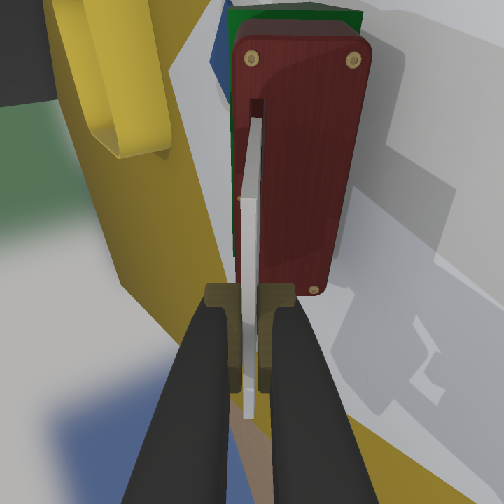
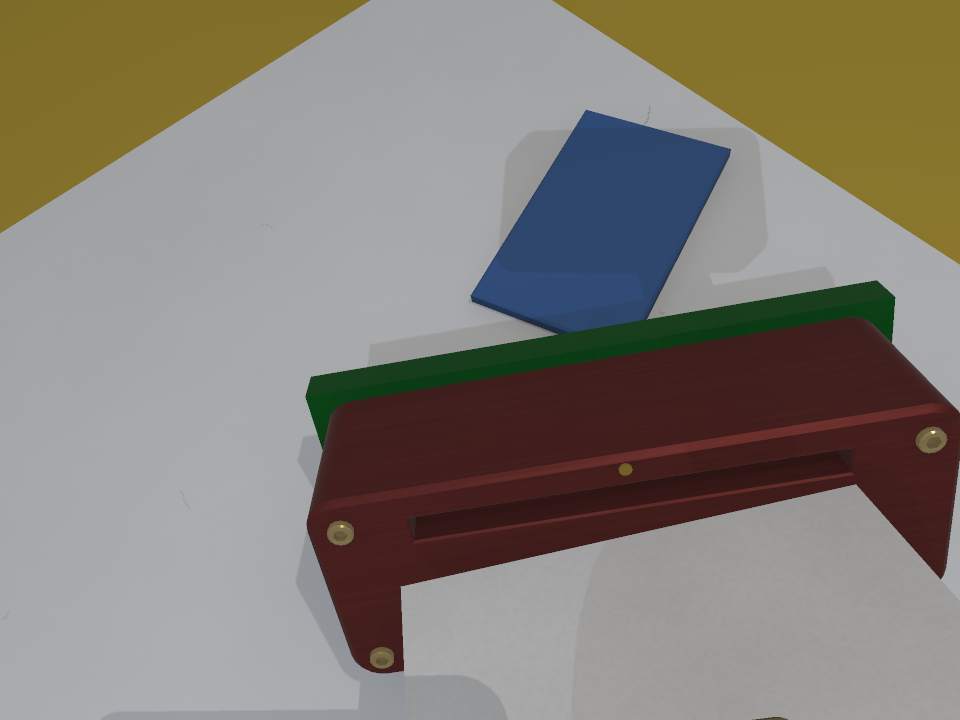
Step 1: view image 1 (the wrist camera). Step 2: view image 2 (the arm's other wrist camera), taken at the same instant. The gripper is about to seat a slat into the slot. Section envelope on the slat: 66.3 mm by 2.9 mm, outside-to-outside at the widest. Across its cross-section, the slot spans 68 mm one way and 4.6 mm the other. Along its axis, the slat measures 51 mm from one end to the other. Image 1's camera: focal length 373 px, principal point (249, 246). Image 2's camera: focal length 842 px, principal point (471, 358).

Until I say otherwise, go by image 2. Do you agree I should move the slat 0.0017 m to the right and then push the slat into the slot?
No. Swing the slat's back end 5° to the left, pivoting on its leading end. Then make that move, and push it straight in.
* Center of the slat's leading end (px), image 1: (255, 218)
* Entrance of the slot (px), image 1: (255, 198)
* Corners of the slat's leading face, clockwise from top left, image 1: (251, 117), (261, 117), (258, 293), (250, 293)
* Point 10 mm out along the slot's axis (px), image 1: (255, 214)
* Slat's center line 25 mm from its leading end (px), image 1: (252, 262)
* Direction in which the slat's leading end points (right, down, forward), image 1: [0.04, -0.56, 0.83]
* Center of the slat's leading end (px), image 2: (629, 542)
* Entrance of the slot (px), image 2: (628, 496)
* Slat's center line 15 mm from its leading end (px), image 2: (661, 617)
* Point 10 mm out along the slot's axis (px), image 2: (641, 540)
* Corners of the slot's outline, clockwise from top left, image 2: (408, 519), (853, 449), (852, 473), (414, 541)
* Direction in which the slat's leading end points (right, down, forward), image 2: [-0.10, -0.44, 0.89]
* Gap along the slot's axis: 0.0100 m
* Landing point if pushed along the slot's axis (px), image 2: (617, 498)
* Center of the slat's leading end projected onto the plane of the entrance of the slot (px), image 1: (255, 202)
